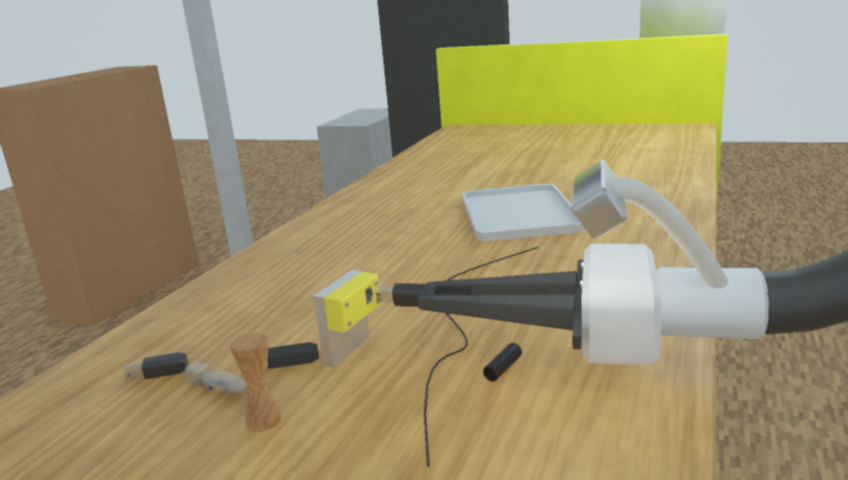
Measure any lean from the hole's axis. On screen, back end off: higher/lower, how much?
Higher, 8°
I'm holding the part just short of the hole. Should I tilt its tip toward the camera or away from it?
Away from the camera.
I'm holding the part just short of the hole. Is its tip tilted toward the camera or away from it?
Toward the camera.
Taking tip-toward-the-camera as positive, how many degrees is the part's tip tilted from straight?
13 degrees
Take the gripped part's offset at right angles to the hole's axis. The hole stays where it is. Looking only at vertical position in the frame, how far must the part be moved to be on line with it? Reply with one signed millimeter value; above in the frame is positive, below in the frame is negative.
-2.1 mm
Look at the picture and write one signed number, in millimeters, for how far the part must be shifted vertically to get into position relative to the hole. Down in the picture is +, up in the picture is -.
+2.1 mm
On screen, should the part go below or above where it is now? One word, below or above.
below
